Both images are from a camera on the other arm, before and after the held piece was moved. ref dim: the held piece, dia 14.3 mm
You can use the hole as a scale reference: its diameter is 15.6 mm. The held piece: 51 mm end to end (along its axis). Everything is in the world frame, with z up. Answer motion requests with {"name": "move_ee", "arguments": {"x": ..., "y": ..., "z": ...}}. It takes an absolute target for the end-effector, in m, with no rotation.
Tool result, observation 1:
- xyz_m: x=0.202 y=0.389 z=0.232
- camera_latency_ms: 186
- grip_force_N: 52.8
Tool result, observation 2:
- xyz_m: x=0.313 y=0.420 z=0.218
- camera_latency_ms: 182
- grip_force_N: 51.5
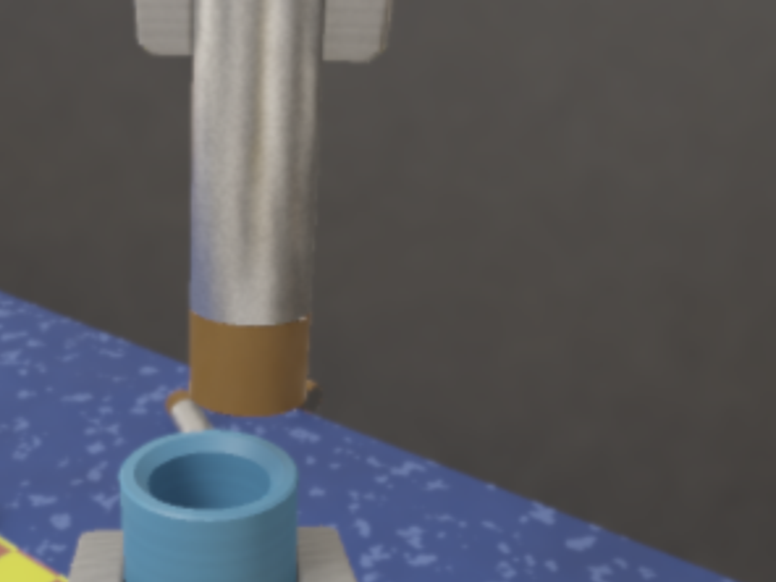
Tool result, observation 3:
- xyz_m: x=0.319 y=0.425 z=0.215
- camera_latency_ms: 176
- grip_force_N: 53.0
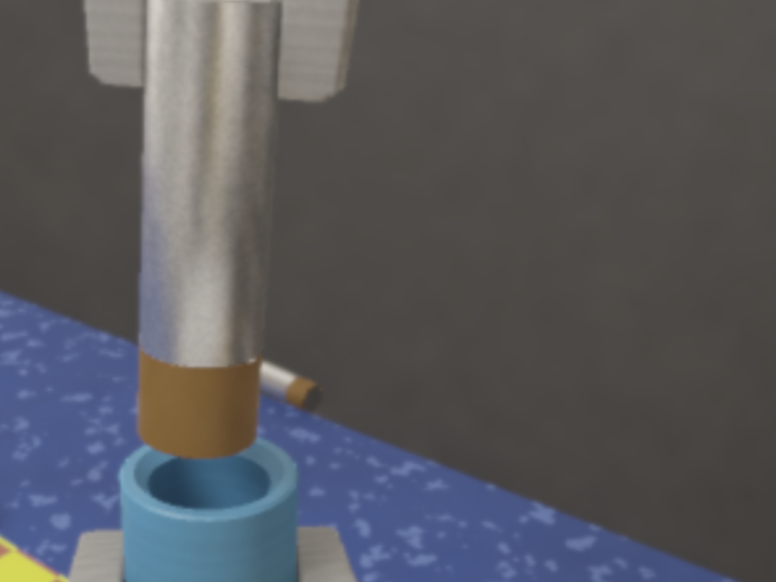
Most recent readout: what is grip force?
53.0 N
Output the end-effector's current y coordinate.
0.425 m
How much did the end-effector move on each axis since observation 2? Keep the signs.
x=0.006 y=0.005 z=-0.003
